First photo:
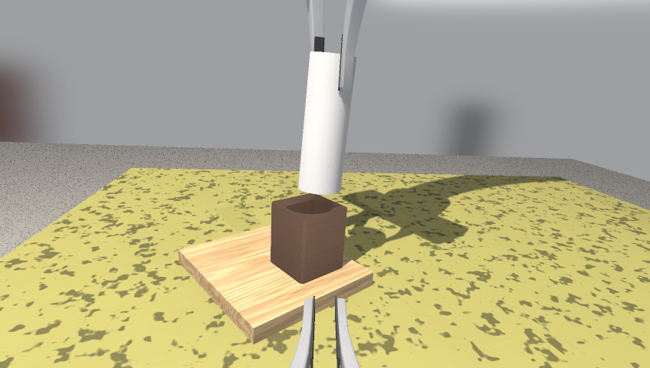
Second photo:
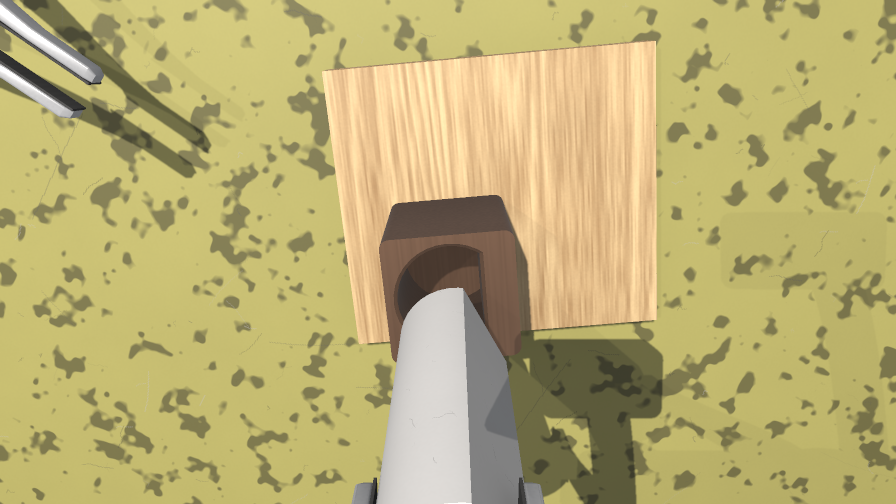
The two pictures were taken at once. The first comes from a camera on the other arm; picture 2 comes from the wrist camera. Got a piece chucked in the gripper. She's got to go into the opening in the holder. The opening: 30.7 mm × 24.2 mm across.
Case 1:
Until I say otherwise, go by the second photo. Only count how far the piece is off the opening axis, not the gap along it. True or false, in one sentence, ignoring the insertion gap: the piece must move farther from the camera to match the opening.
False, it must not move farther from the camera.
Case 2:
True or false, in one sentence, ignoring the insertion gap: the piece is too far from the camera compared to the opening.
True, it is too far from the camera.
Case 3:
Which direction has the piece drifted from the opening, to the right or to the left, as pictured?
It has drifted to the right.
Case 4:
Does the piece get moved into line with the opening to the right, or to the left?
left
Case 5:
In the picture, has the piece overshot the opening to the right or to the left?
It has overshot to the right.
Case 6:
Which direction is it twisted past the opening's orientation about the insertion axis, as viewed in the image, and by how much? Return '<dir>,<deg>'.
counterclockwise,24
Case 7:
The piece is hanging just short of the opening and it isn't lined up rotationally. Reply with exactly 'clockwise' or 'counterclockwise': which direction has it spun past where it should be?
counterclockwise
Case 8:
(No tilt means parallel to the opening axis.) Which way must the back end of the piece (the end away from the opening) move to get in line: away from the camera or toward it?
Toward it
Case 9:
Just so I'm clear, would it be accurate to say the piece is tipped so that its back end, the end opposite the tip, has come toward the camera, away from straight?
No
